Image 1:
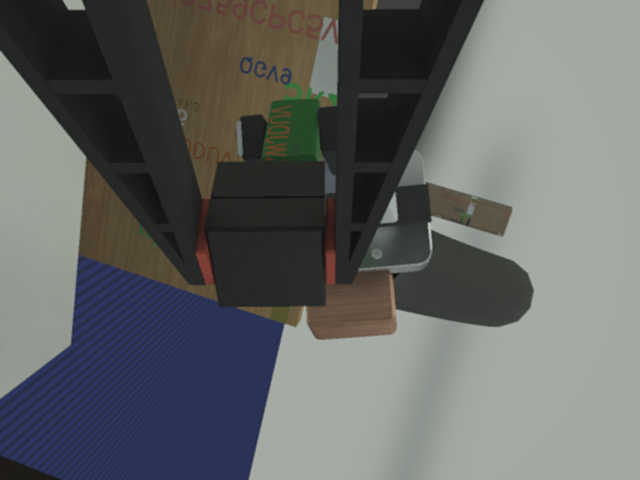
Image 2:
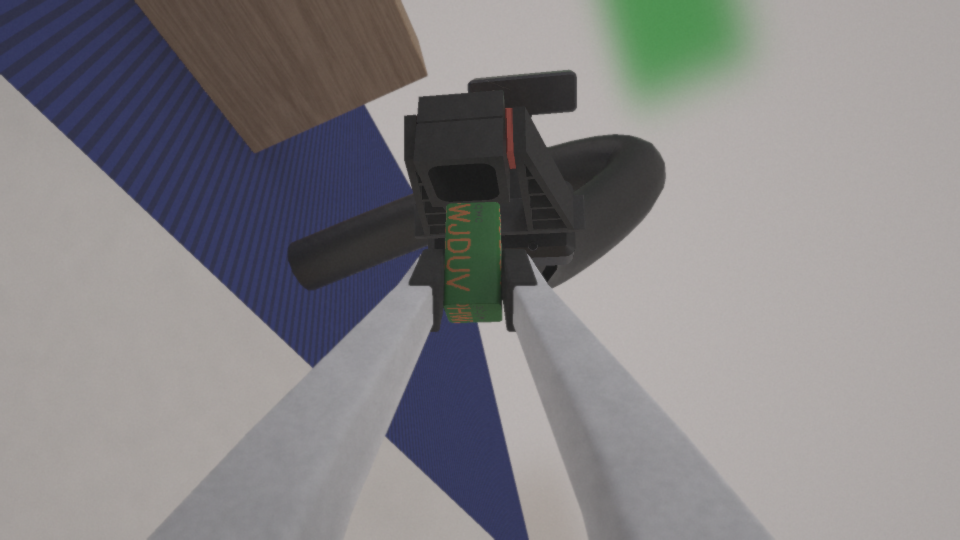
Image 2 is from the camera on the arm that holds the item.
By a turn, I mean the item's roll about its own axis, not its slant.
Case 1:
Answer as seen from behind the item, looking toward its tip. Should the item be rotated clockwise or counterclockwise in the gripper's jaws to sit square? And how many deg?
Clockwise, 4 degrees

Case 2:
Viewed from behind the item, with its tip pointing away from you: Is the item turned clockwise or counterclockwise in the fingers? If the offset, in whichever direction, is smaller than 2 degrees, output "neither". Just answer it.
Counterclockwise

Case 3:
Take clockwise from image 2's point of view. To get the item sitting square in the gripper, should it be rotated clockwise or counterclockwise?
Clockwise
